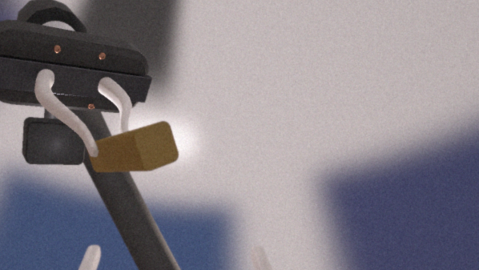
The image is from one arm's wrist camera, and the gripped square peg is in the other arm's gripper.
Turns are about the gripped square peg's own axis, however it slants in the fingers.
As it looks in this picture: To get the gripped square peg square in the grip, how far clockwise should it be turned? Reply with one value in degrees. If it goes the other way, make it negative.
19
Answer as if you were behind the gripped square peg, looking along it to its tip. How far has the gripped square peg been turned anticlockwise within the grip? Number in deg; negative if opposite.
-19
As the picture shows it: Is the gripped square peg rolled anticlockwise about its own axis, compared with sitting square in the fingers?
Yes
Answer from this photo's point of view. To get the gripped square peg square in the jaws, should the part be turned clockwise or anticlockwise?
Clockwise
